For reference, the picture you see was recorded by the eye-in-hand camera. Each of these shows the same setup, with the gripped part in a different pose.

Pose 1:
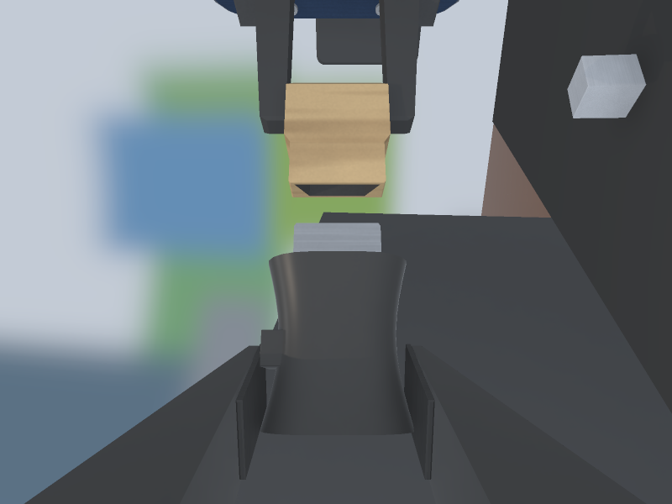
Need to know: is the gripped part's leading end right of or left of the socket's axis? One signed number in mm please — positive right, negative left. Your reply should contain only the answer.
0.0
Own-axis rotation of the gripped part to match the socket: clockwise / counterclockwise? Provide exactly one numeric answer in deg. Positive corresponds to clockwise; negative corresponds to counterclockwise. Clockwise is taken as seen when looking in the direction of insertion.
0.0
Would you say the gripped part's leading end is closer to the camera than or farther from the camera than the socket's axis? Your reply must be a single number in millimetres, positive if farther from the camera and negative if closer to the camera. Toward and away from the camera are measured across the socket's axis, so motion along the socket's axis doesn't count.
0.0

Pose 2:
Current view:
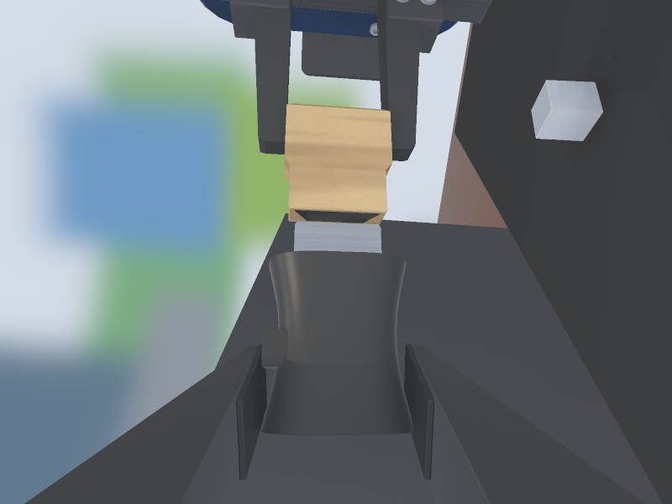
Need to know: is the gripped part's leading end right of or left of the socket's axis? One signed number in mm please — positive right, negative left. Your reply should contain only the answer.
0.1
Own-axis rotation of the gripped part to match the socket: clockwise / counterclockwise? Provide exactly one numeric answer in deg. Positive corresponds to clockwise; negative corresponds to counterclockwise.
0.0
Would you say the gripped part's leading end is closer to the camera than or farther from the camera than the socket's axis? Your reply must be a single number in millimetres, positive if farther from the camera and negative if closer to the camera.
0.0

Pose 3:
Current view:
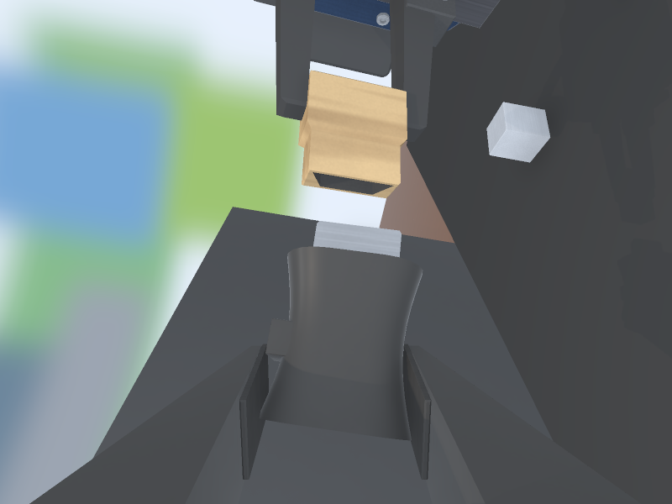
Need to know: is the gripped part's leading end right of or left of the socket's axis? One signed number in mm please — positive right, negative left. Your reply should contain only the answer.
2.6
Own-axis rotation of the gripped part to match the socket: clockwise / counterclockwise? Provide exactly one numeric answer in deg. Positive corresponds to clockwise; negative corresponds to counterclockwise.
15.2
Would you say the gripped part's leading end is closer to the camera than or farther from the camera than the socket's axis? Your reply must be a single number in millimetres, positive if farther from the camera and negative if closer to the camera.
1.4

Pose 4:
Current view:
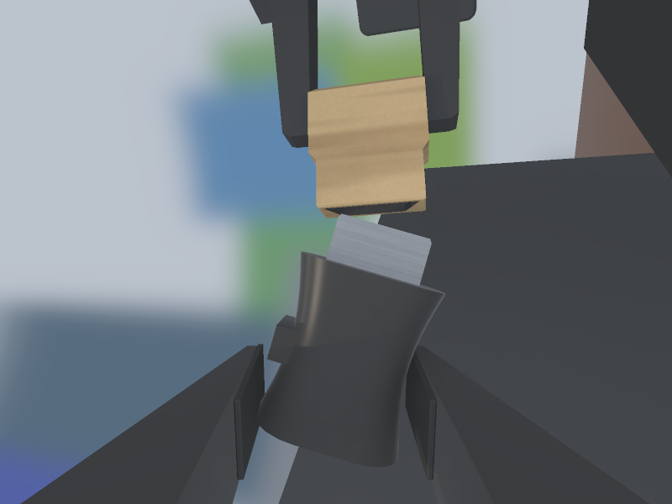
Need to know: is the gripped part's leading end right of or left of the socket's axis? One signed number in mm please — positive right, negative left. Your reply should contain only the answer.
2.7
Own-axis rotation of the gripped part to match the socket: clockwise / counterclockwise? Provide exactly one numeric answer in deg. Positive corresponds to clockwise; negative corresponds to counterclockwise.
-11.4
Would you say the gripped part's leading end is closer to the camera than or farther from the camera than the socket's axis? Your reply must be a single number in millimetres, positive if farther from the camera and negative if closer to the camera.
-1.1

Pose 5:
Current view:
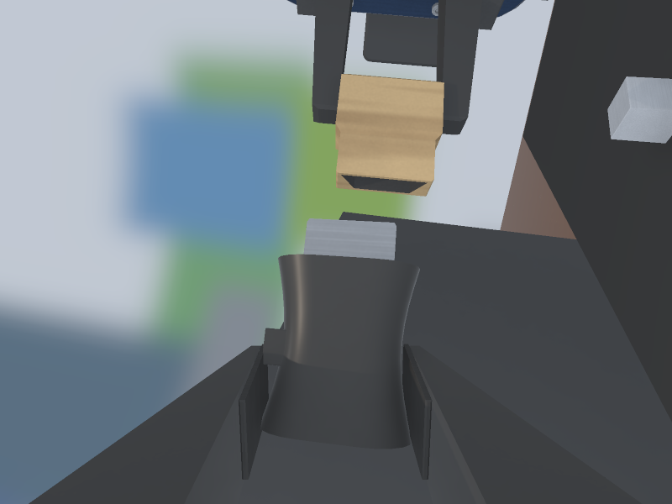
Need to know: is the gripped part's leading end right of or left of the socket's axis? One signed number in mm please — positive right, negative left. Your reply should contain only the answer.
-6.9
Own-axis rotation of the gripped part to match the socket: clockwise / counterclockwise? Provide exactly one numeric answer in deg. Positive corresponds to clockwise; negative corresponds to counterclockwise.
6.8
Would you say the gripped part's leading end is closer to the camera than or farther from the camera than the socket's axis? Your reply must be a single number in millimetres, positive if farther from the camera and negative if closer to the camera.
-3.5

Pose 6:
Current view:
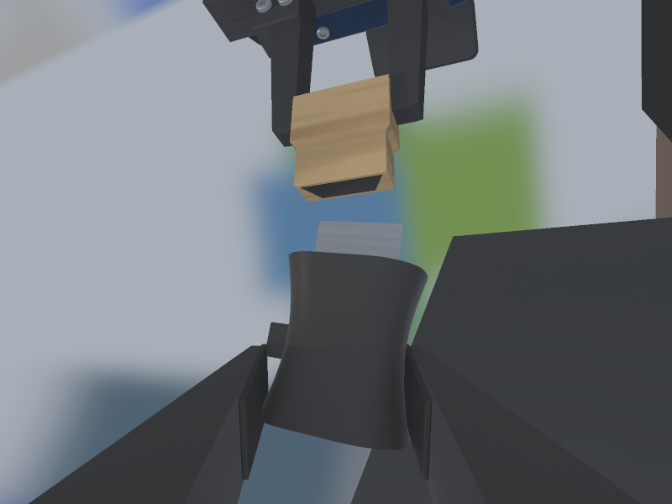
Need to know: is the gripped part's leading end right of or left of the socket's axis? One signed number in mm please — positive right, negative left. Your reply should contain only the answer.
5.2
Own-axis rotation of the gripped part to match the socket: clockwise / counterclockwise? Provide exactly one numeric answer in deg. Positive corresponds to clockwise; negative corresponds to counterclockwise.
0.4
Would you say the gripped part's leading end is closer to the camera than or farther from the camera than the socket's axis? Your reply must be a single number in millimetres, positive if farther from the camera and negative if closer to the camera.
-0.7

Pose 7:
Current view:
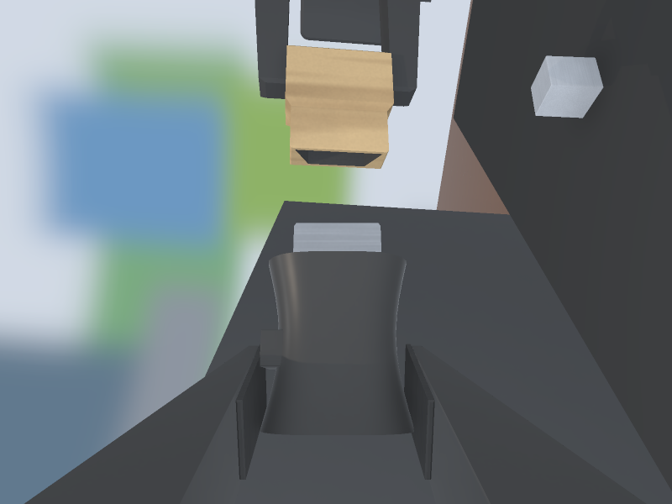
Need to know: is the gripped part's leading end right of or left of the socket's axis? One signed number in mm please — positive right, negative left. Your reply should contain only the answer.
-0.3
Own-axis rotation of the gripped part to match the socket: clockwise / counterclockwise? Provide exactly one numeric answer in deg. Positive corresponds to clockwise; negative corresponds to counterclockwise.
6.0
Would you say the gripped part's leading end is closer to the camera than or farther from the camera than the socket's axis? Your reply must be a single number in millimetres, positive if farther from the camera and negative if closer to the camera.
4.7

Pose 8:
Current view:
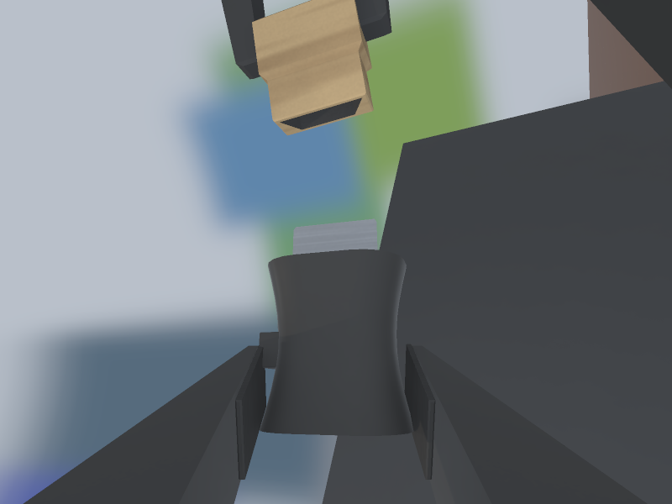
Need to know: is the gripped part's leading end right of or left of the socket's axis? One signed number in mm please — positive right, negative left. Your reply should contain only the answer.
-1.1
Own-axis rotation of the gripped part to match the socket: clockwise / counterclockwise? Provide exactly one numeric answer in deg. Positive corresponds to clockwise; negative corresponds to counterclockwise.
-1.0
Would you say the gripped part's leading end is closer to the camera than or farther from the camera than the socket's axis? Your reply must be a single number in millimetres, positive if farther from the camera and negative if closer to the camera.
4.8
